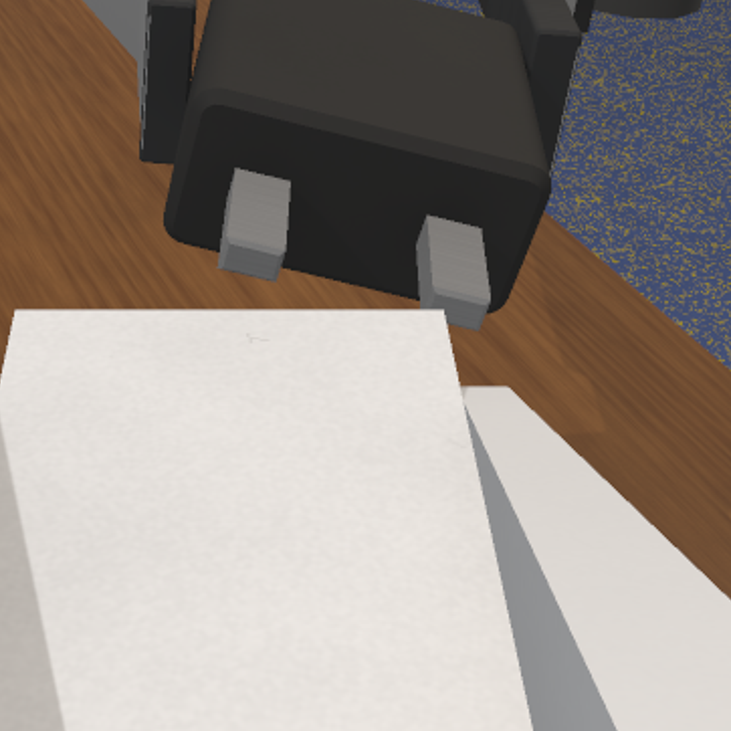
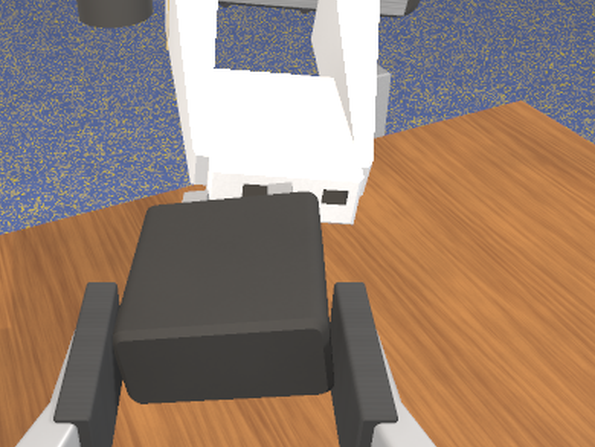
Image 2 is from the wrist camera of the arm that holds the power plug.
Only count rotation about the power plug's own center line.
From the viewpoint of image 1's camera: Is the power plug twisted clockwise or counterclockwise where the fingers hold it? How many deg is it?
clockwise, 9°
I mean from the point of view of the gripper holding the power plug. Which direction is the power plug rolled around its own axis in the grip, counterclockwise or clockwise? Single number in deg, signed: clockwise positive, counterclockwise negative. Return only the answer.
-9
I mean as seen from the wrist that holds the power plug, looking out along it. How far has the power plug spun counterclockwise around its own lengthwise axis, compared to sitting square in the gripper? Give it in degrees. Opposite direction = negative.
+9
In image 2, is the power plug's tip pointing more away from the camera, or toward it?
away
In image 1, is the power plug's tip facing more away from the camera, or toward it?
toward
